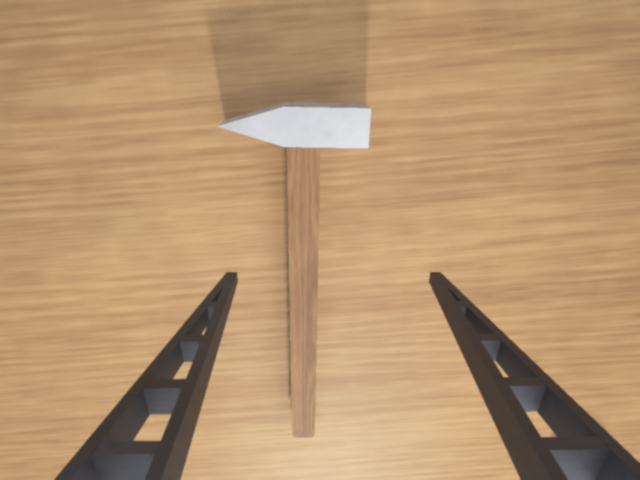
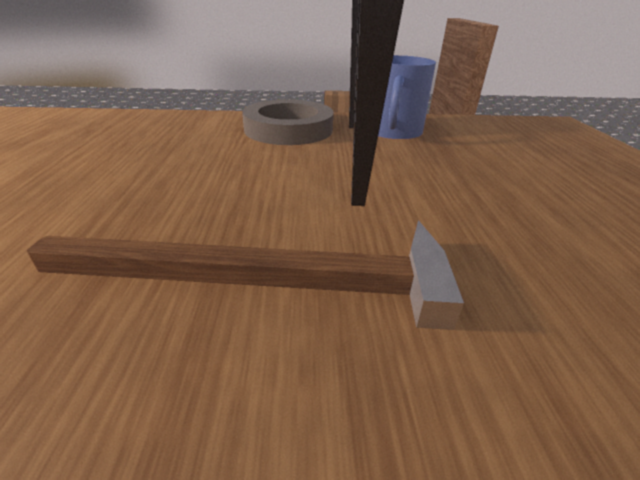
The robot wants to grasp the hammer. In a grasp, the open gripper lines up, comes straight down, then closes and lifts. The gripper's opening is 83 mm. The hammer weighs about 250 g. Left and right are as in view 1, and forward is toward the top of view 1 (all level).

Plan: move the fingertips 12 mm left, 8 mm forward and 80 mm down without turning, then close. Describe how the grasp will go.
It's held firmly, and lifts cleanly.

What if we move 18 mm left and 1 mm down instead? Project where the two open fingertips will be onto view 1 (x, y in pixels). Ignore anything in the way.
[197, 276] and [388, 276]

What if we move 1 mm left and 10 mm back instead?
[237, 297] and [424, 296]

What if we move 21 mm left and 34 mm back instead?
[198, 339] and [375, 338]
